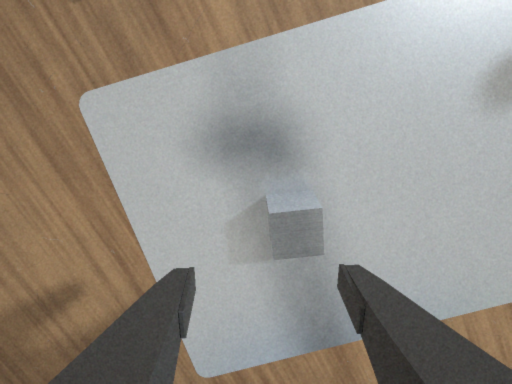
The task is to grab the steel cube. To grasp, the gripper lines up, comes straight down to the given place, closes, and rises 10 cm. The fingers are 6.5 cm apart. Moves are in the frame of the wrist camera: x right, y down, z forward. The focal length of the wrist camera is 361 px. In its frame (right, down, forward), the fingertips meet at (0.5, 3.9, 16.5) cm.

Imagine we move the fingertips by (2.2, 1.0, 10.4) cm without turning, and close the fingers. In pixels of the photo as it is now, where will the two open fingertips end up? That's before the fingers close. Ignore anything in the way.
(248, 258) and (335, 256)

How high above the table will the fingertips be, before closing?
1.3 cm

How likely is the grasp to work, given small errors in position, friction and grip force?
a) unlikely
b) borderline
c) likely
a

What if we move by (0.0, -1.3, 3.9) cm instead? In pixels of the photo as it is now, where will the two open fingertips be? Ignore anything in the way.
(207, 237) and (322, 236)

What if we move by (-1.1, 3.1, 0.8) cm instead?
(174, 339) and (310, 336)

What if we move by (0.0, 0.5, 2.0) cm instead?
(202, 278) and (329, 275)

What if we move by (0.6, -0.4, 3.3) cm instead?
(217, 257) and (335, 255)

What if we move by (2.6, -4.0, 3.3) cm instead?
(252, 190) and (370, 189)

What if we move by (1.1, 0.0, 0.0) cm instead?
(218, 278) and (360, 275)
